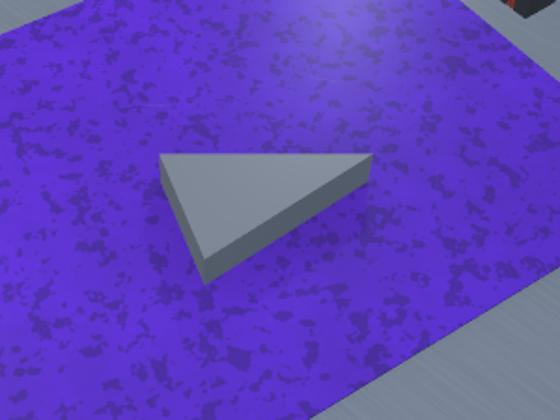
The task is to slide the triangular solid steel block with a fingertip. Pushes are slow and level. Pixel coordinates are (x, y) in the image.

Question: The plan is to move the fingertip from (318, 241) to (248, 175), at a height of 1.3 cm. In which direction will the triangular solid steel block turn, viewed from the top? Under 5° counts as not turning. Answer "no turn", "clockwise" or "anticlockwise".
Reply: anticlockwise
